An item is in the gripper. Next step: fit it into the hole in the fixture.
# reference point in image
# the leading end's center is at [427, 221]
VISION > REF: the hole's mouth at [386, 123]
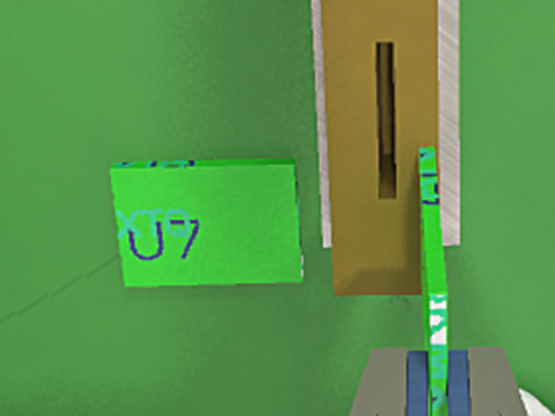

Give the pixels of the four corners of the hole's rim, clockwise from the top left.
[375, 43], [392, 42], [396, 199], [379, 200]
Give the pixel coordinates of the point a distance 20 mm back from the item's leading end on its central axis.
[434, 313]
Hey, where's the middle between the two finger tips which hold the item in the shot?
[437, 361]
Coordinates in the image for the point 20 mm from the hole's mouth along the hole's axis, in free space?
[380, 204]
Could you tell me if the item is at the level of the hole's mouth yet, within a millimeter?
Yes
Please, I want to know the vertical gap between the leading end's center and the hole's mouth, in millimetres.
0.2
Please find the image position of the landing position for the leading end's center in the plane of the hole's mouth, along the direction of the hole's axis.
[427, 220]
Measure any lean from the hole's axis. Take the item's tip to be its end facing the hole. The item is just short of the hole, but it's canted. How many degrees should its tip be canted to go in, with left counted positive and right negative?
-2°
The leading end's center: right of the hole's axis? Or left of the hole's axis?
Right
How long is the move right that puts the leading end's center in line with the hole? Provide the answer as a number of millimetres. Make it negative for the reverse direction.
-6.3
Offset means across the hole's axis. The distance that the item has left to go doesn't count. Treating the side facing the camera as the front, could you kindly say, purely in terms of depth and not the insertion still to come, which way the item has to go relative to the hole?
Toward the front
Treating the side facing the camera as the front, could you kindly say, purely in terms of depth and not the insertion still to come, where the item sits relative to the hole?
Behind it
